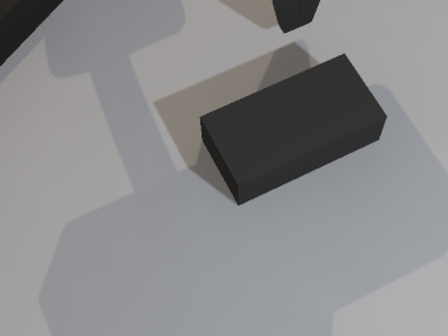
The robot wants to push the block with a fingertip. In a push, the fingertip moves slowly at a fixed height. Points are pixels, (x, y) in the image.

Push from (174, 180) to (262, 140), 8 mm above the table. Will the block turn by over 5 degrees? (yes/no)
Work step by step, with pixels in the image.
In the image, it goes mostly right.
The center of mass is at (292, 128).
The push's line passes through the center of mass.
Pushing right, through the center of mass, slides it with almost no turn.
Answer: no
